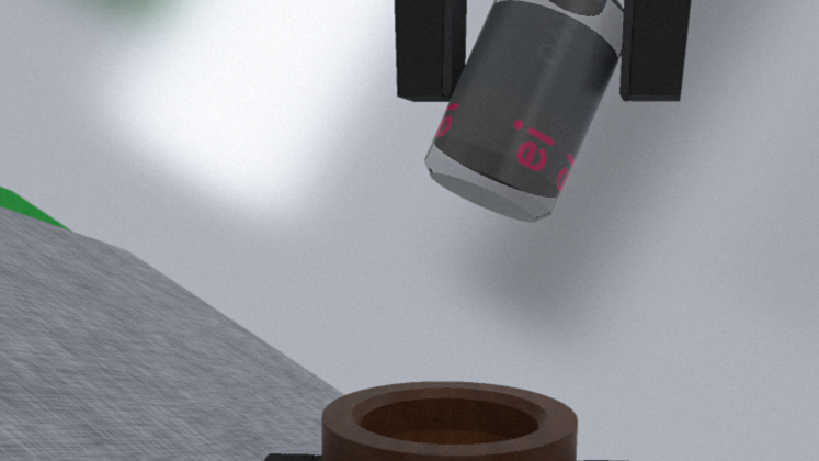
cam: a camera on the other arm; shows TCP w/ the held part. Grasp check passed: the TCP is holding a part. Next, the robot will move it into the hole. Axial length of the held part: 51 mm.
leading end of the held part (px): [482, 198]
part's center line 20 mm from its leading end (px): [527, 96]
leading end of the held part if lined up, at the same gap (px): [453, 202]
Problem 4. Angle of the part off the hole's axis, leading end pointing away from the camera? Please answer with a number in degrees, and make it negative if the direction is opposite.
-11.9
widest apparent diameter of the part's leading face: 116 px
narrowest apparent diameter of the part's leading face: 18 px
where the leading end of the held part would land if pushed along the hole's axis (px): [478, 389]
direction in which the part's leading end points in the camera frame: [-0.40, 0.92, -0.01]
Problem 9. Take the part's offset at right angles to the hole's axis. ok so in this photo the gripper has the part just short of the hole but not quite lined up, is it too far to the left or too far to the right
too far to the right
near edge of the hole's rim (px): [447, 441]
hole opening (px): [449, 413]
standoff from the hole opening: 35 mm
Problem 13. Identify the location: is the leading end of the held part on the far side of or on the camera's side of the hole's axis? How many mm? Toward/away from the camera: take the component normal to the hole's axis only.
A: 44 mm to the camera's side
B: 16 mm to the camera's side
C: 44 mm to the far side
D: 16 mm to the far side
D
